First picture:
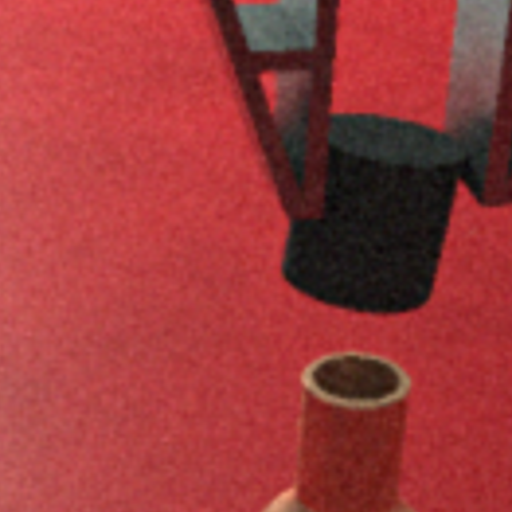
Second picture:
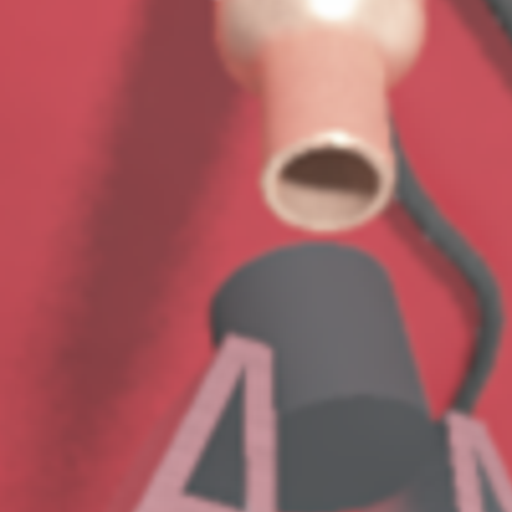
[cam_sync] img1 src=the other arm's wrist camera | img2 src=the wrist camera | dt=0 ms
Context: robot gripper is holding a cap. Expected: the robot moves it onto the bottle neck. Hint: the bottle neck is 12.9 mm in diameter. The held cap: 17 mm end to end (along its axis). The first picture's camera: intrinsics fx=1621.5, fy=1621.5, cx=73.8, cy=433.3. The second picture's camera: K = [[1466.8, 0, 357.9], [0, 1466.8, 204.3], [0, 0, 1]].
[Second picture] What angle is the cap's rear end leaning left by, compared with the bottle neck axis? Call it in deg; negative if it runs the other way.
-9
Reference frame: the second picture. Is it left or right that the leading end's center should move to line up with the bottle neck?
right
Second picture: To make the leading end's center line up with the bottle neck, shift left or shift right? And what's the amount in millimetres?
right, 3.0 mm
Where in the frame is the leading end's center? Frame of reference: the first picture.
(355, 283)
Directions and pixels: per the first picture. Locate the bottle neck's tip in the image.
(356, 378)
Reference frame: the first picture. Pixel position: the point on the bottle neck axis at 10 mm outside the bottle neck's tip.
(363, 305)
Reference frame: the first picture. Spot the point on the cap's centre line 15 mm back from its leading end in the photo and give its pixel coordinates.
(382, 158)
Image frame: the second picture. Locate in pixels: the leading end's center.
(301, 303)
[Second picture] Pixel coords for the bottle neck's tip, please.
(327, 186)
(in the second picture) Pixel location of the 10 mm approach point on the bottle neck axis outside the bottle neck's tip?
(331, 260)
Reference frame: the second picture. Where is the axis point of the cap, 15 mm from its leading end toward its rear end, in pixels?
(332, 436)
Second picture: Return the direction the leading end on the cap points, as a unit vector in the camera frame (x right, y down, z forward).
[-0.20, -0.71, 0.68]
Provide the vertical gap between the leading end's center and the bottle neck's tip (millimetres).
14.3 mm
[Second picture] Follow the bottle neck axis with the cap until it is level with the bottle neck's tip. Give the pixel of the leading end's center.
(297, 194)
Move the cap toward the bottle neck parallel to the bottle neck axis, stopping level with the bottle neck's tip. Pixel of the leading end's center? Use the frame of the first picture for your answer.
(345, 389)
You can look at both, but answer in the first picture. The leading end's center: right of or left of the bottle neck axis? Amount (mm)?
left, 1.2 mm
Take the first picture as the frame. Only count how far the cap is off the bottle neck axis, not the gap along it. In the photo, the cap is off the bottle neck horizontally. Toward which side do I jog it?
The right side
